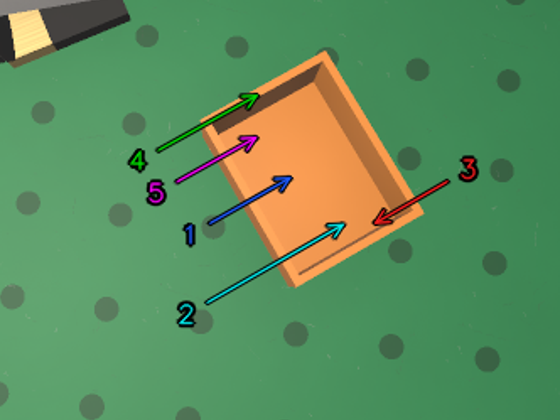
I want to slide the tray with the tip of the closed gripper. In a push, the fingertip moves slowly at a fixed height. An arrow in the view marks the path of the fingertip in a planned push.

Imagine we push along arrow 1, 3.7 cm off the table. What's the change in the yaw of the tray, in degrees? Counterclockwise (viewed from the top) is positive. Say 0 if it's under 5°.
0

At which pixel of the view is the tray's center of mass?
[305, 173]

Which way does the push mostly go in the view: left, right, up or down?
right
